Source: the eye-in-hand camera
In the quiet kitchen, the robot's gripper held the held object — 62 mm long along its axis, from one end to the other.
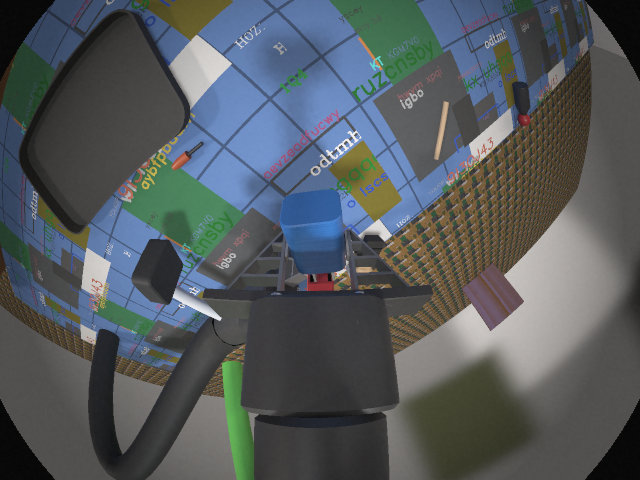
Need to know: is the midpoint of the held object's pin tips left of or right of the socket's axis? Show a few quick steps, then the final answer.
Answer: Tip at (324, 271), socket at (320, 271)
Gap along the axis ≈ 1.5 mm
Pushed straight in, it lands at (324, 272)
Its miss has a component of 3.8 px right
Scale that way ≈ 1.37 px/mm
Offset = 3.8 / 1.37 = 2.8 mm
=> right
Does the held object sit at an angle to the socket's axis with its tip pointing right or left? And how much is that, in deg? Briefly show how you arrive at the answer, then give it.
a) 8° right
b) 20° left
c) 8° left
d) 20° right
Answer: Tip at (324, 271)
50 mm back along its center line: (313, 222)
If it were straight, that would be at (325, 221)
The difference has a component of 12.1 px left
At about 1.82 px/mm, that's 12.1 / 1.82 = 6.6 mm
Its rear end leans asin(6.6 / 50) = 8° that way, so its tip points right
=> a
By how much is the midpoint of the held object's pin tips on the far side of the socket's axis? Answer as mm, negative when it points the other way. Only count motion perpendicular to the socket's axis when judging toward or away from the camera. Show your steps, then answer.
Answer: Tip at (324, 271), socket at (320, 271)
Gap along the axis ≈ 1.5 mm
Pushed straight in, it lands at (324, 272)
Its miss has a component of 1.3 px toward the camera
Scale that way ≈ 1.14 px/mm
Offset = 1.3 / 1.14 = 1.1 mm
=> -1.1
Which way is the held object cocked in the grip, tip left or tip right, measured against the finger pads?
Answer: right
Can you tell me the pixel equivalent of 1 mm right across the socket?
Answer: 1.4
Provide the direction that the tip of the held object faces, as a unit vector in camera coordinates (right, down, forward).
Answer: [0.13, 0.65, 0.75]
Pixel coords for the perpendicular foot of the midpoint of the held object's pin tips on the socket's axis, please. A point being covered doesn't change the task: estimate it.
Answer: (320, 270)
